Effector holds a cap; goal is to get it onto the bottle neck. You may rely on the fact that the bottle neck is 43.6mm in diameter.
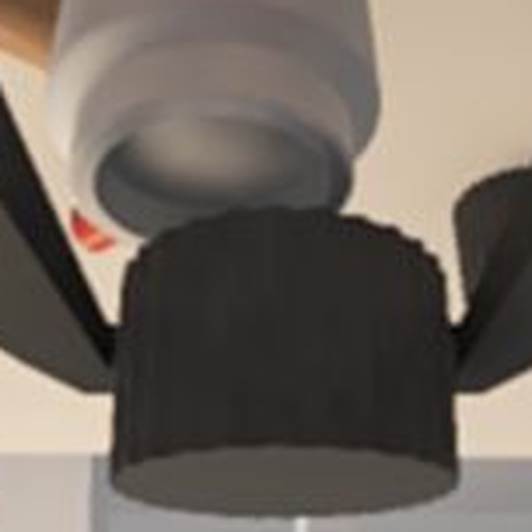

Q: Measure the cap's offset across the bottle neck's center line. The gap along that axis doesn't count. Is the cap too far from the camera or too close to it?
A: Too far from the camera, by 9.3 mm.

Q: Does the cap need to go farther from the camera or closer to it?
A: Closer to the camera, by 9.3 mm.

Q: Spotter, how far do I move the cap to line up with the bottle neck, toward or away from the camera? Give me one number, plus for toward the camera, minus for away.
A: +9.3 mm

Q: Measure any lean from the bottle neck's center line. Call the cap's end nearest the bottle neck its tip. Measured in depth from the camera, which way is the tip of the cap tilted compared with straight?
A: Toward the camera

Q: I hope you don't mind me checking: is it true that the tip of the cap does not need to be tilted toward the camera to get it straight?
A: Yes

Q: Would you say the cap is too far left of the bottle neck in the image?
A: No
